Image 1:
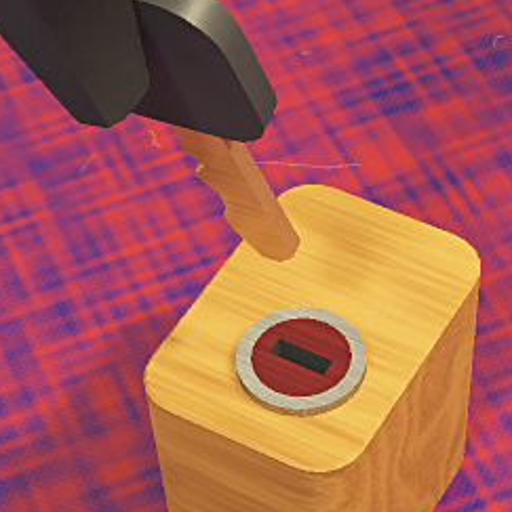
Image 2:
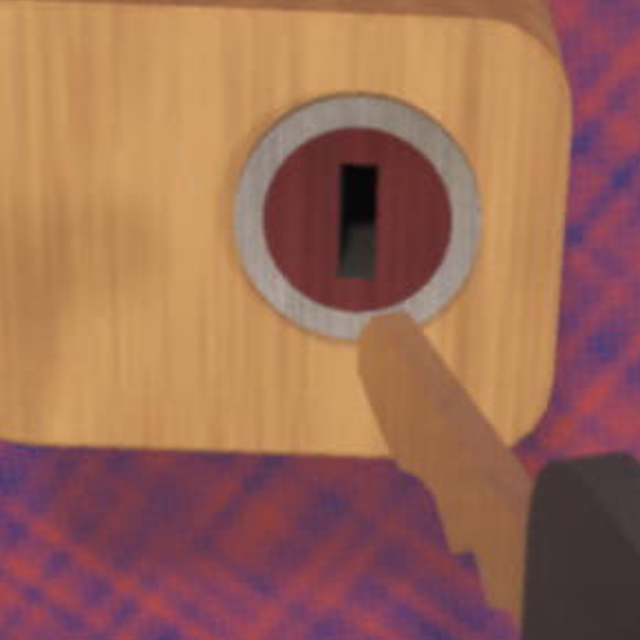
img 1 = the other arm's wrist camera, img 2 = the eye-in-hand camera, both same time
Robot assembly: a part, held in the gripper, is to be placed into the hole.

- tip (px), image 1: (275, 251)
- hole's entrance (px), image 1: (301, 356)
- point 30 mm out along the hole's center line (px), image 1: (293, 207)
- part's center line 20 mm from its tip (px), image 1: (226, 172)
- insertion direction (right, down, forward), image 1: [0.03, 0.52, 0.85]
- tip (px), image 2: (374, 351)
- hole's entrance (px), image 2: (357, 221)
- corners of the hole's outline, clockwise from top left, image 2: (339, 163), (378, 164), (374, 278), (336, 277)
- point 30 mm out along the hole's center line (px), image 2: (346, 362)
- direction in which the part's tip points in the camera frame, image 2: [-0.32, -0.56, 0.77]
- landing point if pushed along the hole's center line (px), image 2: (379, 247)
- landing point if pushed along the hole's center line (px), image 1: (283, 360)
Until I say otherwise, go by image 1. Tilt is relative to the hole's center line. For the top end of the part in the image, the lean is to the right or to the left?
left
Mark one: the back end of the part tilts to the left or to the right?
left
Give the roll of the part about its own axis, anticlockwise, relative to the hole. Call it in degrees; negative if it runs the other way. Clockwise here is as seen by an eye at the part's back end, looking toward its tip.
2
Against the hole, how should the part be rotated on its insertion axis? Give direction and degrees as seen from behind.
Clockwise 2°
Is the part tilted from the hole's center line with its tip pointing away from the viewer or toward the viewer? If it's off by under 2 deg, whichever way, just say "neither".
away
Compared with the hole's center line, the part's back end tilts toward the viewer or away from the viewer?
toward
